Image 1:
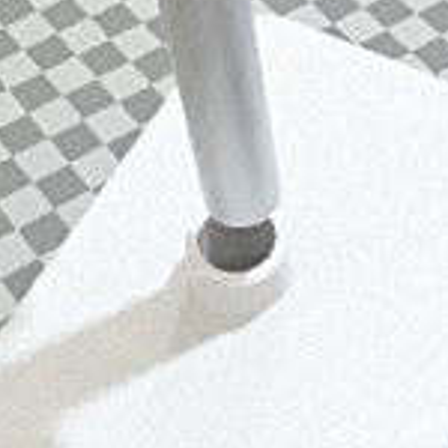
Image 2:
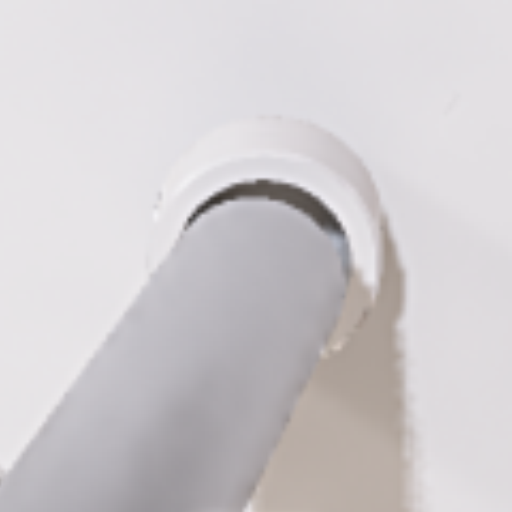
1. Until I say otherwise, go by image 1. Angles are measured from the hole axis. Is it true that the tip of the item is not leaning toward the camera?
No
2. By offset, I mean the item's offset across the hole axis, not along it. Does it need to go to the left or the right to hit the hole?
left
